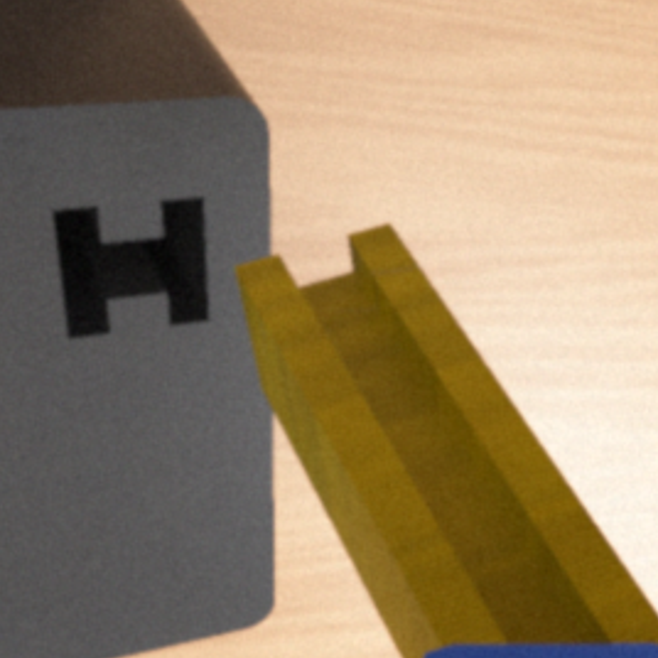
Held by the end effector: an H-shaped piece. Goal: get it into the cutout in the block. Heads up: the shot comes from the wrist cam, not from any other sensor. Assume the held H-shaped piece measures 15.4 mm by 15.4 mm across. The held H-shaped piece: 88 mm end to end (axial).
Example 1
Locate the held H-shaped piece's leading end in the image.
x=324, y=308

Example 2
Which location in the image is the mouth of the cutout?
x=135, y=268

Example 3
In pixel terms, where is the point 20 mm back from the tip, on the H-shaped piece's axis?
x=401, y=437

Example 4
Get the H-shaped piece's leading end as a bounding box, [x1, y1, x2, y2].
[237, 227, 402, 385]

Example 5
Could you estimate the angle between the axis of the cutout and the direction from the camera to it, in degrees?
31.4 degrees

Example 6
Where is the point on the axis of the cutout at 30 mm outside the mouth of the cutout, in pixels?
x=210, y=423

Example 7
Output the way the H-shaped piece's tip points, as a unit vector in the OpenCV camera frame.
[-0.46, -0.68, 0.57]

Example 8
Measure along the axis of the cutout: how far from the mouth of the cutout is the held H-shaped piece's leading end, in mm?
24.8 mm

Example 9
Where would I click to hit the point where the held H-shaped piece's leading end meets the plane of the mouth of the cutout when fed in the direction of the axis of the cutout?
x=250, y=192

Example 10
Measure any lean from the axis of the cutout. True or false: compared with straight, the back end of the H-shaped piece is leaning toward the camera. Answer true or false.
false

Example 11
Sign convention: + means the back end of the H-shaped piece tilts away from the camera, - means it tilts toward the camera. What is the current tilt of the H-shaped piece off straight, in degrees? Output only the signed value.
+4.8

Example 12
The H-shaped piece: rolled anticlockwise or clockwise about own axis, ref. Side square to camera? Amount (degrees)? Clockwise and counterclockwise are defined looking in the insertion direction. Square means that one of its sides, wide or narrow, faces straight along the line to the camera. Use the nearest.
clockwise, 16.7 degrees

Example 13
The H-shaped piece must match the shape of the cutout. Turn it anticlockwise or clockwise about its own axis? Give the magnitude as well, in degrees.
clockwise, 10.4 degrees

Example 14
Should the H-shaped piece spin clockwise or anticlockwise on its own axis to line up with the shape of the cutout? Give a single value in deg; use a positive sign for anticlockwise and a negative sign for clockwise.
-10.4

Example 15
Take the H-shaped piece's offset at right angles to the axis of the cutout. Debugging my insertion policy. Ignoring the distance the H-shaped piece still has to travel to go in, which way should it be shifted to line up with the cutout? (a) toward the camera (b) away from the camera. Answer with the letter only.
b

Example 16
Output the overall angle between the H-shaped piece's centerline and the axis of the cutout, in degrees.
4.8 degrees
